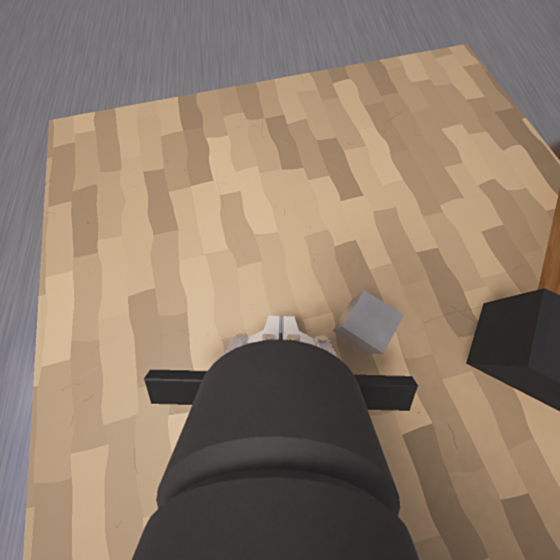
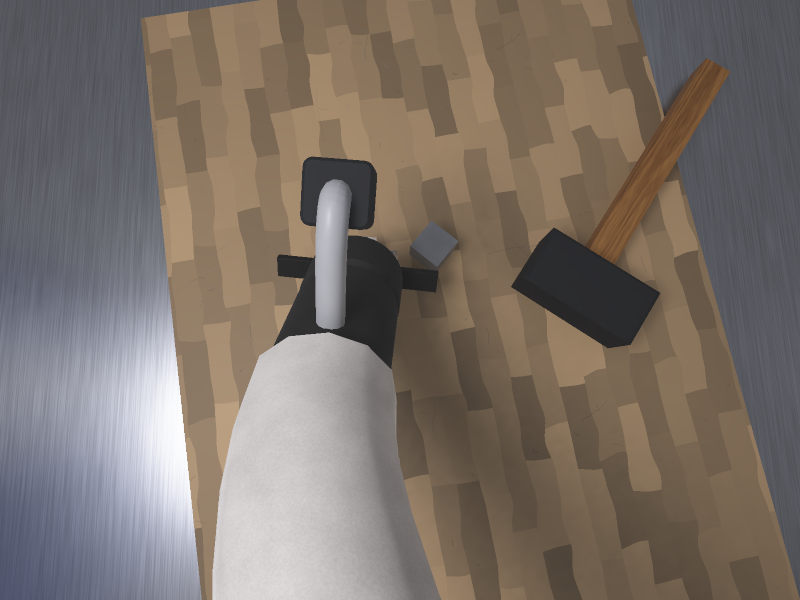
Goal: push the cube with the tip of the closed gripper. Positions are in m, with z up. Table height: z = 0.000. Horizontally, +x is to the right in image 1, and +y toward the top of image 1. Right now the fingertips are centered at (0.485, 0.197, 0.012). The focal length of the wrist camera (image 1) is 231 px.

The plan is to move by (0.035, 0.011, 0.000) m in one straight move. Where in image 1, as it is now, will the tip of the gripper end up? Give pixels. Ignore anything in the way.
(336, 306)

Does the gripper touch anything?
Yes.
